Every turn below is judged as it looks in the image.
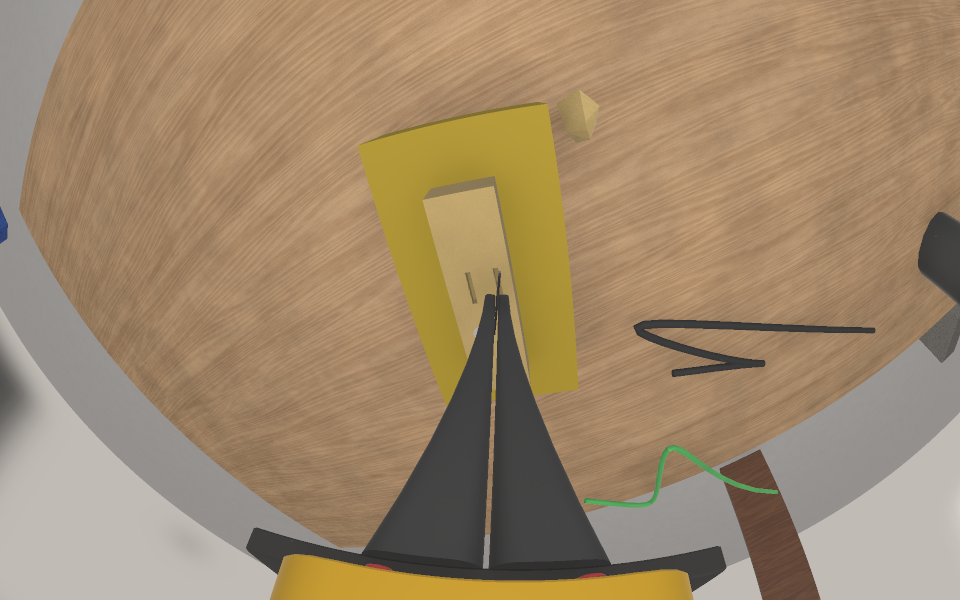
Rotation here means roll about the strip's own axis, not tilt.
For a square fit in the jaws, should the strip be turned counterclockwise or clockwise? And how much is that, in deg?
4° counterclockwise

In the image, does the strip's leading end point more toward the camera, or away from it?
away
